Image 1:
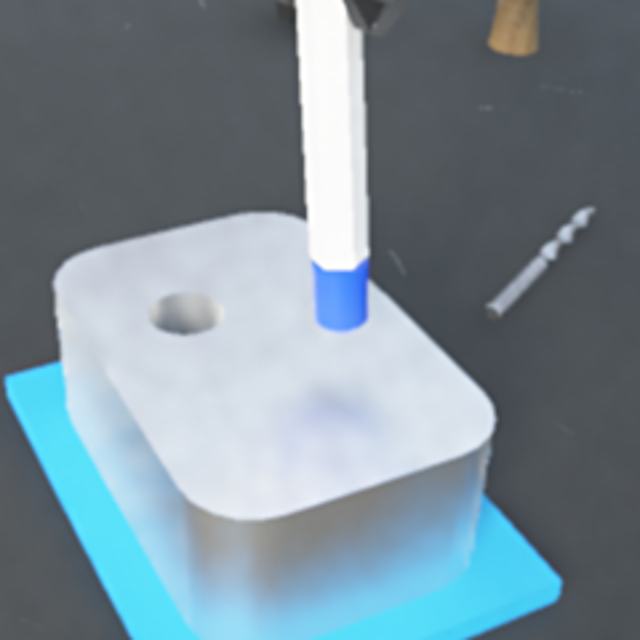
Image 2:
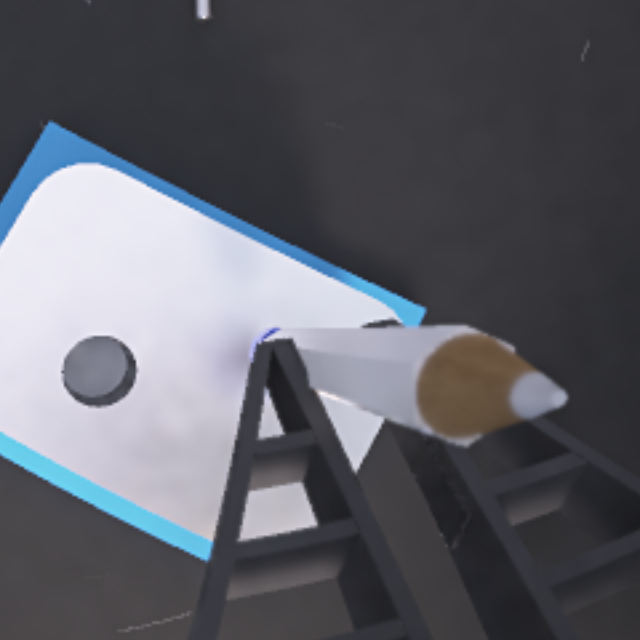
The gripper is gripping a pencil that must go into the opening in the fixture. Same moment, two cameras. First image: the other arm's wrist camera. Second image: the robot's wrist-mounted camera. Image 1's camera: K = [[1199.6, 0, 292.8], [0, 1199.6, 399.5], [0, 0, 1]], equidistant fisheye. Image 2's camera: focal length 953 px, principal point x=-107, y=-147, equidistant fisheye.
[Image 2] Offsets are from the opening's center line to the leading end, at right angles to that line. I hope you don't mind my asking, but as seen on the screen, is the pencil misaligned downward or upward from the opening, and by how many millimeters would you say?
Upward, 0.7 mm
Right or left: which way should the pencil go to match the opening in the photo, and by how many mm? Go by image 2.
Left, 26.1 mm
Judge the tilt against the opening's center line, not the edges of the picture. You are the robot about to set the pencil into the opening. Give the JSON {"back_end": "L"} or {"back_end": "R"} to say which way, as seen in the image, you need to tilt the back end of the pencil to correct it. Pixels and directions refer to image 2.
{"back_end": "R"}
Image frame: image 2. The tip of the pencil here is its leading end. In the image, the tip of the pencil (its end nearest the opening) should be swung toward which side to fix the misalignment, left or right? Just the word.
left
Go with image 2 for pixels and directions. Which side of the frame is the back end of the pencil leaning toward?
Left
